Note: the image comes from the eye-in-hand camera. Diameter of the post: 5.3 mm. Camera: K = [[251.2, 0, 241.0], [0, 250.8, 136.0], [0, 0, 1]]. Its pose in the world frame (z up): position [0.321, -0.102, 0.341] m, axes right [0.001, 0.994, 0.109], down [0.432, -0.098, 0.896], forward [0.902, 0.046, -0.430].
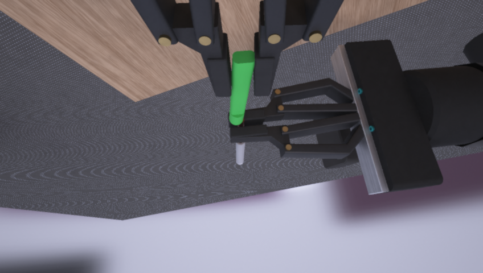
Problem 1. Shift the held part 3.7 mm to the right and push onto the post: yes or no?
No. Swing the held part's tail end 2.8° to the left and 4.2° away from the viewer, pivoting on its leading end. Then make that move, and slide it straight on.
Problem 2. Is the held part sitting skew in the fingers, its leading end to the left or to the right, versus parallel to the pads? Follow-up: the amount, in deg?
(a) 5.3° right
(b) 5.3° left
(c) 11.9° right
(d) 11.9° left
b
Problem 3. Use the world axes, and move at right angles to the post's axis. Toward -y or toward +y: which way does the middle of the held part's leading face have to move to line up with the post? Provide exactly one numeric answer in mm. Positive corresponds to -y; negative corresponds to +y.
-3.7
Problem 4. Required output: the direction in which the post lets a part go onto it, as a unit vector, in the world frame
[0.99, 0.00, -0.13]
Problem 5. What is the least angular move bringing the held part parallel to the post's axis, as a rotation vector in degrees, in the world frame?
[0, -5, 2]
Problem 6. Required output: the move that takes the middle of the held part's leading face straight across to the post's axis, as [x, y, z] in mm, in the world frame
[0.0, 3.7, 0.2]
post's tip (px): [241, 120]
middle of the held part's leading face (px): [236, 118]
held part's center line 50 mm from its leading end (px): [239, 91]
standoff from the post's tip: 3.3 mm
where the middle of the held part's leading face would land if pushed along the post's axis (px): [236, 120]
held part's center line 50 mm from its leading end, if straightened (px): [235, 85]
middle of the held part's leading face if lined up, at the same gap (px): [241, 118]
